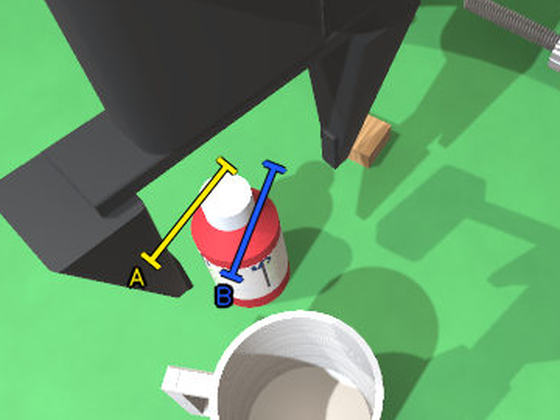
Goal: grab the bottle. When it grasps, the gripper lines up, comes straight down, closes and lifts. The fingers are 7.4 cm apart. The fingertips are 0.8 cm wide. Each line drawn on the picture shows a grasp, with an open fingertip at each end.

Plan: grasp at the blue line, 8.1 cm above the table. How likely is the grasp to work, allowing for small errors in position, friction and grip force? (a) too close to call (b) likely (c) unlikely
c
